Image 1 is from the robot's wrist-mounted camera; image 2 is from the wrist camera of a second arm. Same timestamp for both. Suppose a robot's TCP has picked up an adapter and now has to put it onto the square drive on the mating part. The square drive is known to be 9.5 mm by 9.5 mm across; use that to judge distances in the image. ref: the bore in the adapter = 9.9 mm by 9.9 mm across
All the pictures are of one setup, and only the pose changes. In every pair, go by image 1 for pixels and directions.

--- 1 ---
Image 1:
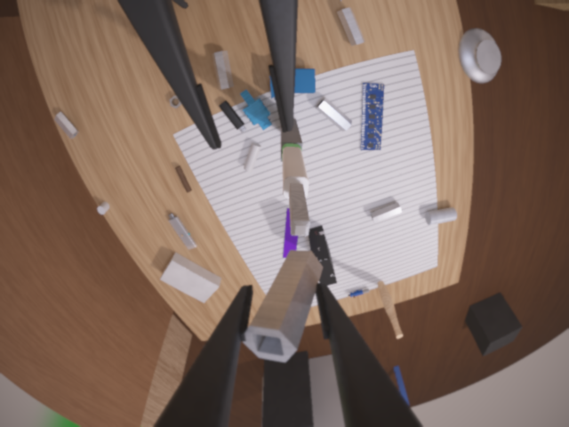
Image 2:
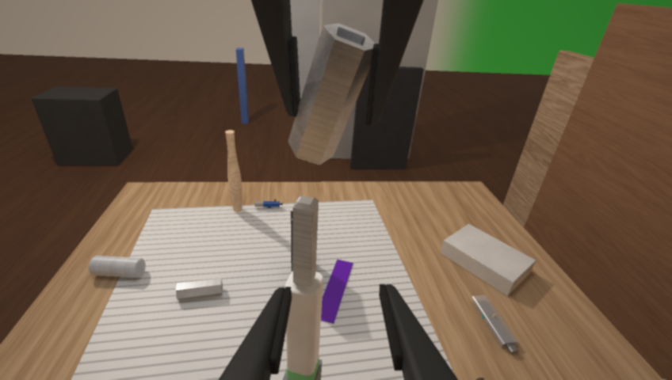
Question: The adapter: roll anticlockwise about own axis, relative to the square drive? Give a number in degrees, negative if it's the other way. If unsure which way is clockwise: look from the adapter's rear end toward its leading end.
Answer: 12
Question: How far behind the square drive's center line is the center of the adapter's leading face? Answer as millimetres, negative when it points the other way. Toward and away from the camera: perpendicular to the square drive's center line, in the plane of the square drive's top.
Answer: 4.3
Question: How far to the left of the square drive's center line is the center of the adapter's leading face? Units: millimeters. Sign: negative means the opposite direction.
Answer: 1.0
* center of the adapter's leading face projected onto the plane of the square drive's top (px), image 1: [299, 237]

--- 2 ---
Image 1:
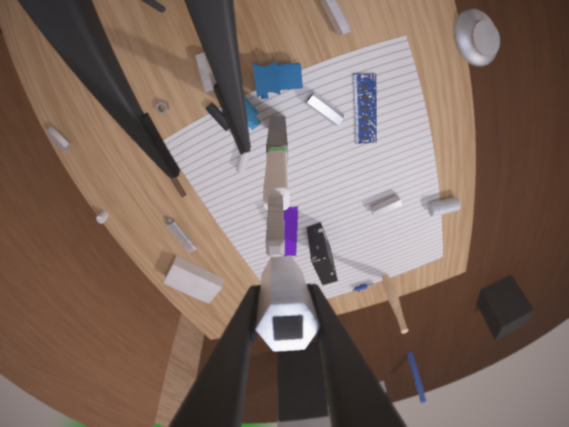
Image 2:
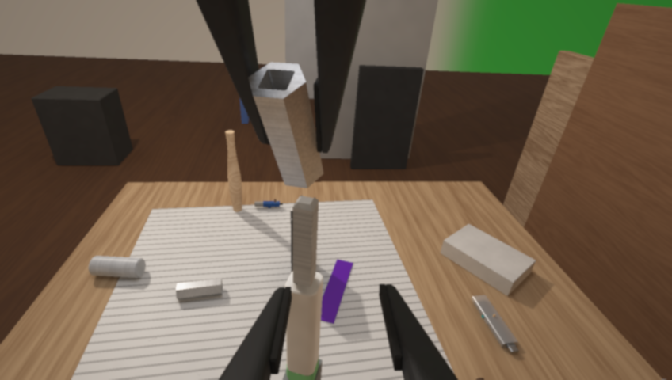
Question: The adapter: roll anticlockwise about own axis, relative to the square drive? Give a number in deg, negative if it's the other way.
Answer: 1
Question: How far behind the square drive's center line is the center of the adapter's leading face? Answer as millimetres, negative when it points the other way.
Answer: 3.8
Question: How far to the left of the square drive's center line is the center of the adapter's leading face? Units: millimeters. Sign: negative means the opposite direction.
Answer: -3.5
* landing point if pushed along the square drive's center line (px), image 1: [281, 256]
